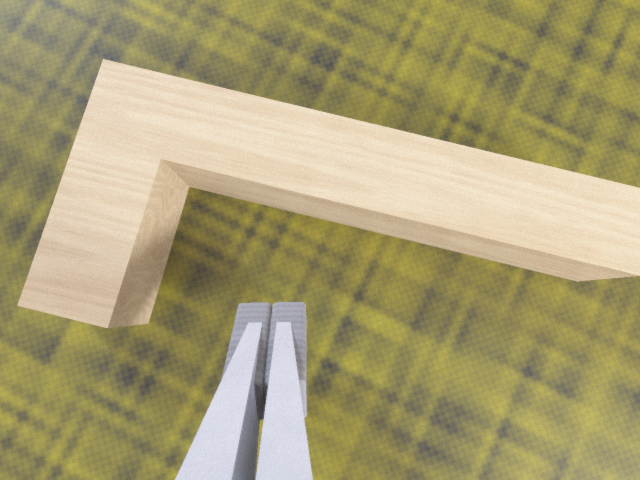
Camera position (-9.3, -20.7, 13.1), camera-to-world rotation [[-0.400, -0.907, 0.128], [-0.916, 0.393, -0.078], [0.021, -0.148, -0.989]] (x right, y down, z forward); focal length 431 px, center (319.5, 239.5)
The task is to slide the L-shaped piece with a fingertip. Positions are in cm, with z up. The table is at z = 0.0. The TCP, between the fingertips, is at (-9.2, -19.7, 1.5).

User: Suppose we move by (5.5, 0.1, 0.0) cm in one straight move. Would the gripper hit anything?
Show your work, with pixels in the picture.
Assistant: Path of the gripper's tip: (273, 319) to (193, 136)
Height above the table: 1.5 cm to 1.5 cm
After 3.4 cm, a finger hits the L-shaped piece at (248, 184).
Answer: Yes.

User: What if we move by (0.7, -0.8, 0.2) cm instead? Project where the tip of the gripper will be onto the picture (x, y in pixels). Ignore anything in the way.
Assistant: (291, 280)

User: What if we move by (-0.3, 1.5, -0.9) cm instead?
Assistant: (229, 350)

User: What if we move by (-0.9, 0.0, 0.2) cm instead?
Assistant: (286, 352)
